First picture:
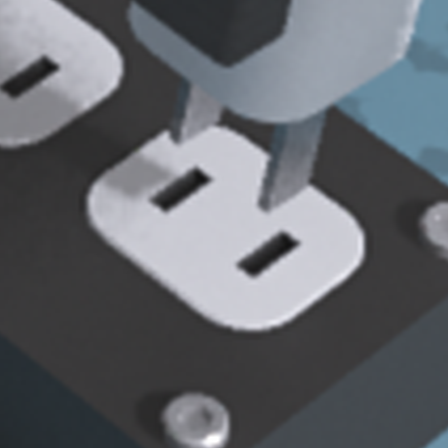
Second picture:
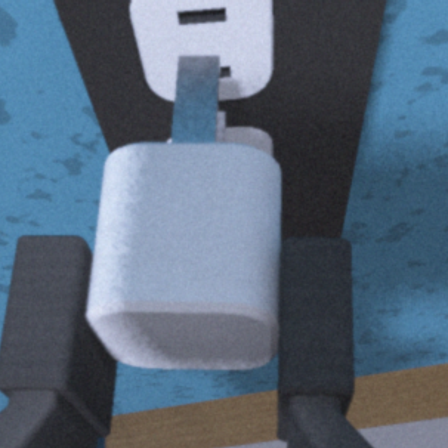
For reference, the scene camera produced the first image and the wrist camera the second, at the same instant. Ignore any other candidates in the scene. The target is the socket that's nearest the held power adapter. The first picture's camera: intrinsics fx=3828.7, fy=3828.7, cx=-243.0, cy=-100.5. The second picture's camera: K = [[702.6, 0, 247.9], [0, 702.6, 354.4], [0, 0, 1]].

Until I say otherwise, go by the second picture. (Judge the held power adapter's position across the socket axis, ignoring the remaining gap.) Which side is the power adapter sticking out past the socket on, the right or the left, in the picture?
left
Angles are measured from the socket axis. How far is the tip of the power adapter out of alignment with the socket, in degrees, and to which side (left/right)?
6 degrees, right
